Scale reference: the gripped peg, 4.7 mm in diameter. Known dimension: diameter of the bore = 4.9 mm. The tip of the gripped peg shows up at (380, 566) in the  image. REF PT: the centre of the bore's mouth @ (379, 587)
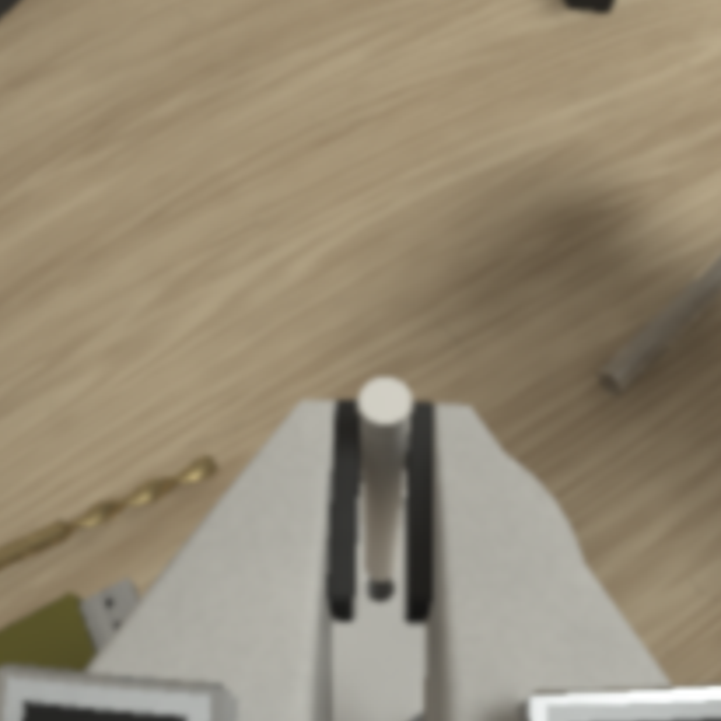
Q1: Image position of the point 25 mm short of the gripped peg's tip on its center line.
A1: (382, 506)
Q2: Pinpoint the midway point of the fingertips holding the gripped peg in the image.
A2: (384, 419)
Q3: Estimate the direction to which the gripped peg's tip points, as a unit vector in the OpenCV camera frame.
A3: [-0.08, 0.41, 0.91]
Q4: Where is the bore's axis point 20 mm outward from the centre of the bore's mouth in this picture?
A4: (366, 550)
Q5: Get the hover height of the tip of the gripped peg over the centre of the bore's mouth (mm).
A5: 12.3
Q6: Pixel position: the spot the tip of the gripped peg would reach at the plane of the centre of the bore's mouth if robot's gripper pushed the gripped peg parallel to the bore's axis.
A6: (387, 587)
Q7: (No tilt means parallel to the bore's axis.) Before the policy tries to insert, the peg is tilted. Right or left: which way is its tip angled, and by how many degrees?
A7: Left, 5 degrees
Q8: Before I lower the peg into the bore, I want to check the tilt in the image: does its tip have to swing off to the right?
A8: Yes
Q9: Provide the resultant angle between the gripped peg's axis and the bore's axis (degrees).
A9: 6
